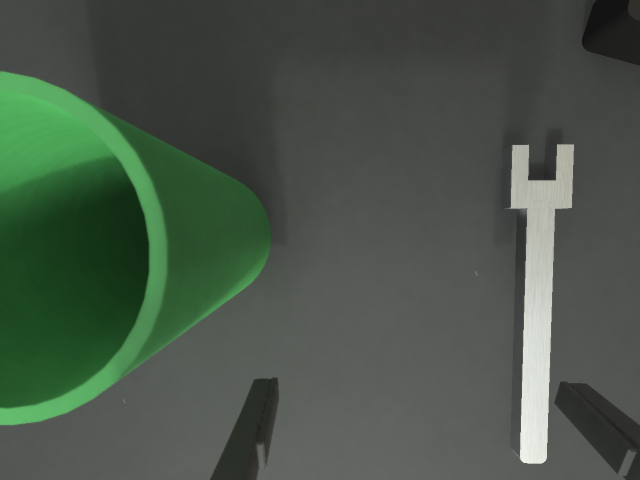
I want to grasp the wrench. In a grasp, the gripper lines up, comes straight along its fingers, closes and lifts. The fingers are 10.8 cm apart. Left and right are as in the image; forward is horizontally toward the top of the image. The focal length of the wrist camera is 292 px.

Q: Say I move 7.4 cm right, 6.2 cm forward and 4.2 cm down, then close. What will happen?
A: It's held firmly, and lifts cleanly.

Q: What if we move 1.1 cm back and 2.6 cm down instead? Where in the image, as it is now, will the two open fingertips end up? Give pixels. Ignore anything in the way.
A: [287, 381] and [513, 384]

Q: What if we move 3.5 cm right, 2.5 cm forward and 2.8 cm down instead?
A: [360, 307] and [587, 309]

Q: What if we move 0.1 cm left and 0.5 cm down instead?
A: [278, 380] and [543, 384]

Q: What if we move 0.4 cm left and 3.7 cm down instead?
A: [283, 348] and [491, 350]

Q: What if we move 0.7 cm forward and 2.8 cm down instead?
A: [288, 342] and [511, 344]

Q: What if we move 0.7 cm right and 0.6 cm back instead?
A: [297, 403] and [575, 408]

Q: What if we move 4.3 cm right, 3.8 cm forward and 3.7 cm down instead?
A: [373, 278] and [588, 279]

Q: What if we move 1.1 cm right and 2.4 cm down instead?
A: [309, 360] and [540, 363]
